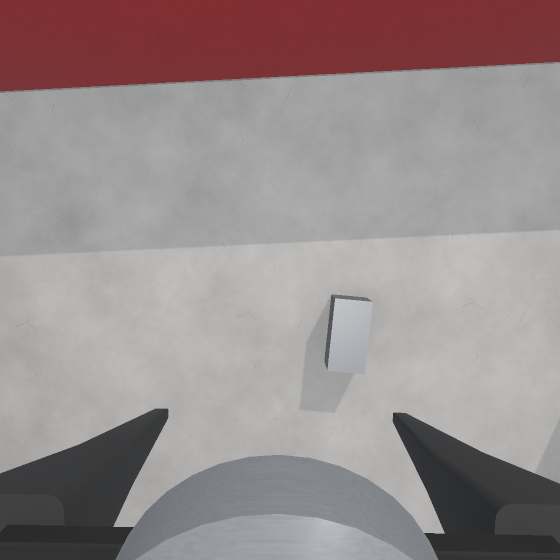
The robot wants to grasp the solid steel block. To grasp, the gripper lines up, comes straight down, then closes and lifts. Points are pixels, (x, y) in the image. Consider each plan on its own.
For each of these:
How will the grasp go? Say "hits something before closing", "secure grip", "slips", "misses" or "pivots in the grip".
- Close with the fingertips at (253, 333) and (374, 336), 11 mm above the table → secure grip
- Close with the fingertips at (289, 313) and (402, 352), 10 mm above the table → secure grip
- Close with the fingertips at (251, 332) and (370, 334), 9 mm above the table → secure grip
